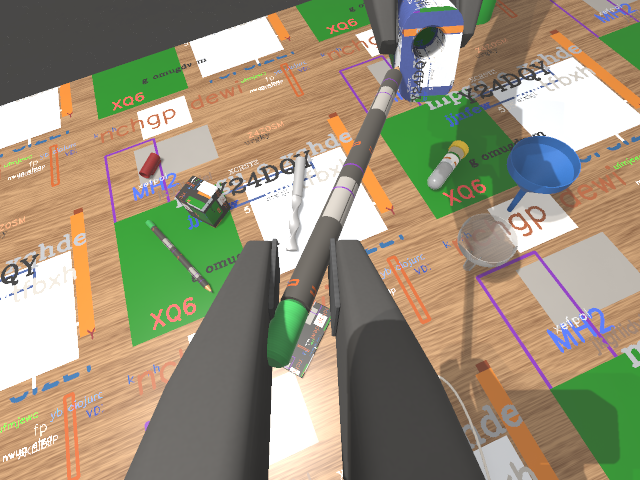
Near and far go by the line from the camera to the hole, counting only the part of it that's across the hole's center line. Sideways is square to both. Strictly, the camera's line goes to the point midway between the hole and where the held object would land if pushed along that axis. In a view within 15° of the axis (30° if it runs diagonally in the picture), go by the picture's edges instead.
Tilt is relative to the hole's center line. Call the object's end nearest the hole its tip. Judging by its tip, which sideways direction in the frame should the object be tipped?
Left
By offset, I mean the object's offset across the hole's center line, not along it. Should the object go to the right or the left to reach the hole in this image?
The right
